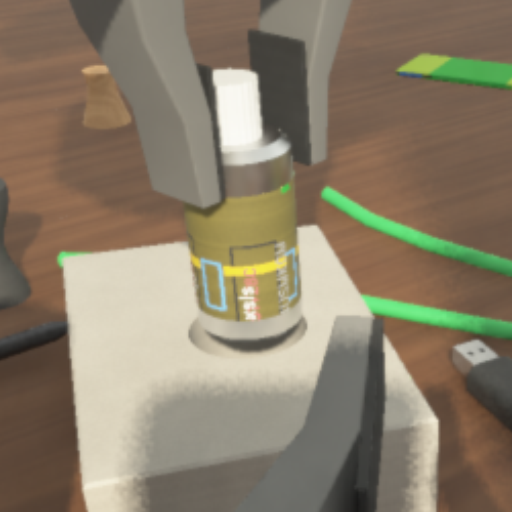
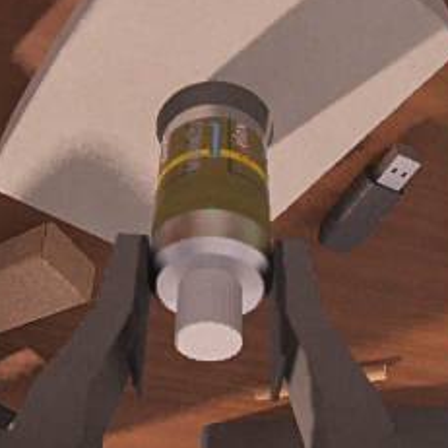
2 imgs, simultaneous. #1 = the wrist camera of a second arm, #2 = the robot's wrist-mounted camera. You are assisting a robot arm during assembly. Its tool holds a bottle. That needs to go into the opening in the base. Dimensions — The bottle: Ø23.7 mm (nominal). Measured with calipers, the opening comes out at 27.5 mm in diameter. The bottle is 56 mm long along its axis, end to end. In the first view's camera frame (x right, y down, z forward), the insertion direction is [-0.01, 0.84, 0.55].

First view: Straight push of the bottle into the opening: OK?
Yes. It's lined up and straight, so slide it straight in.
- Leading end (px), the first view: [251, 321]
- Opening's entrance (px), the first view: [248, 328]
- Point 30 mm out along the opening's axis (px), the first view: [236, 208]
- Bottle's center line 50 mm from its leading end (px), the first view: [230, 107]
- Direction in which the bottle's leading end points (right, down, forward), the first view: [-0.01, 0.84, 0.55]
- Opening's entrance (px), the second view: [214, 130]
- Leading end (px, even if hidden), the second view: [214, 141]
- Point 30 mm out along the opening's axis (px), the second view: [212, 220]
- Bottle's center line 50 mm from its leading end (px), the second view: [209, 314]
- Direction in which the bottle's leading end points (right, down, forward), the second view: [0.04, -0.77, 0.64]
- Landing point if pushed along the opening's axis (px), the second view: [214, 135]
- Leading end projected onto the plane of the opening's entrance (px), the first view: [252, 330]
